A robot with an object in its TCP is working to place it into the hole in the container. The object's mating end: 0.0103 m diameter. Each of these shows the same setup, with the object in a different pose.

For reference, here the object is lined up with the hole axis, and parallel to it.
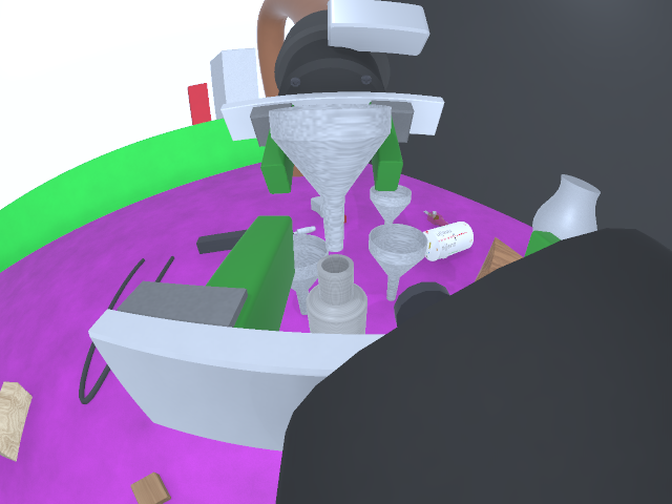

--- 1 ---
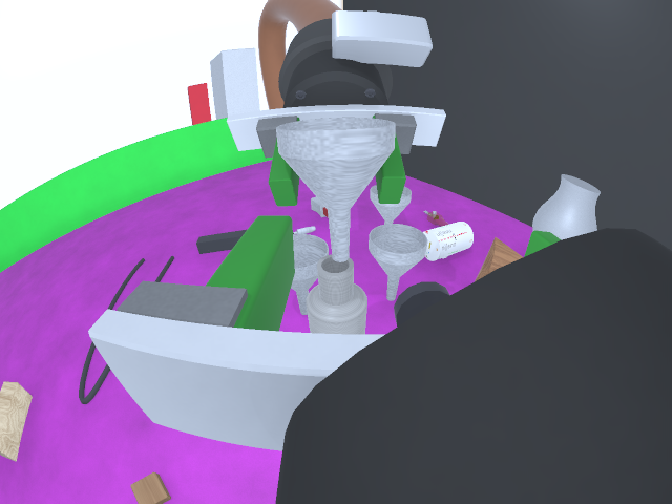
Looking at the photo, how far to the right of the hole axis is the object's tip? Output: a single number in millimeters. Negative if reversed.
2.8

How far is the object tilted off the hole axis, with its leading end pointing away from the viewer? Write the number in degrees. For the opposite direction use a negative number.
0

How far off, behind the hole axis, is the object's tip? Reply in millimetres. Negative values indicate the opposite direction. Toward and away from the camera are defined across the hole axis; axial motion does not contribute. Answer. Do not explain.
1.3
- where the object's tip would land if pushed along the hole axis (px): (340, 262)
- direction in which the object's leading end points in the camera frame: [0.04, 0.82, 0.58]

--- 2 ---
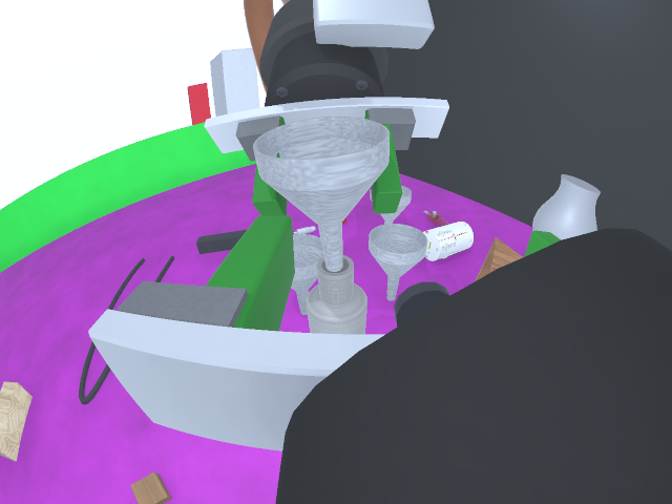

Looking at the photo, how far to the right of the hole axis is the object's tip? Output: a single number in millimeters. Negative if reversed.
-0.4

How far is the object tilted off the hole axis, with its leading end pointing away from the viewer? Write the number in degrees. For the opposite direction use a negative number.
9

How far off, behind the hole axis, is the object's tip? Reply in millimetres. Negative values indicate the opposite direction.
-4.0
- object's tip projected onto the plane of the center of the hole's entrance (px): (334, 269)
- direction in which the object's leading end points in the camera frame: [0.07, 0.71, 0.70]

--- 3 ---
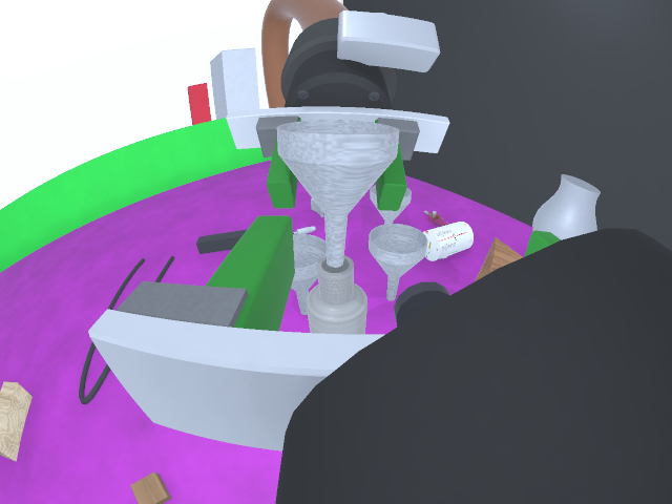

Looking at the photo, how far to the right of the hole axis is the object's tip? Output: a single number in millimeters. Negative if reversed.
-0.1

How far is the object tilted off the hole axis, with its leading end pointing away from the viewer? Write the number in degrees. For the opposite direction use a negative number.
0

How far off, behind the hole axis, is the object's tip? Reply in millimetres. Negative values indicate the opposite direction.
-1.6
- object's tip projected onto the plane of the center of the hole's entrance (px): (335, 266)
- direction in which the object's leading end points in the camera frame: [-0.02, 0.82, 0.58]

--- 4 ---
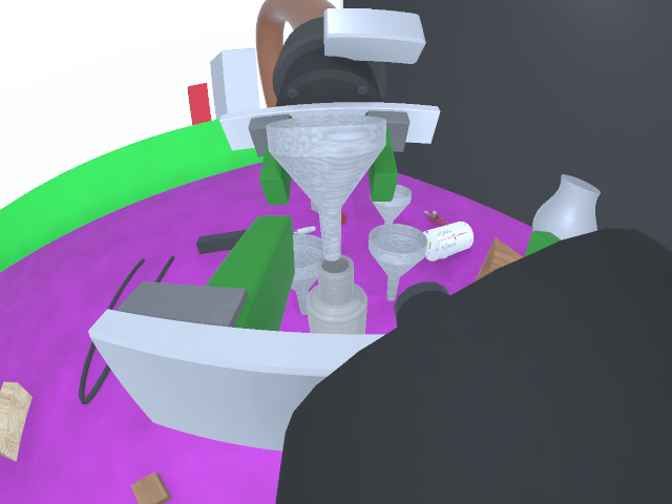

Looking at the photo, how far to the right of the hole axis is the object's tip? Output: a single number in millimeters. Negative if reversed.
-1.4

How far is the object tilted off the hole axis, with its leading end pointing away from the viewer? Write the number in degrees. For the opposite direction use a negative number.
0

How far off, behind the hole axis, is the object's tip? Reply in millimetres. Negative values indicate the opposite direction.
0.7
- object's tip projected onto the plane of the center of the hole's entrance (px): (332, 263)
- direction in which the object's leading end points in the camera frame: [0.03, 0.82, 0.58]
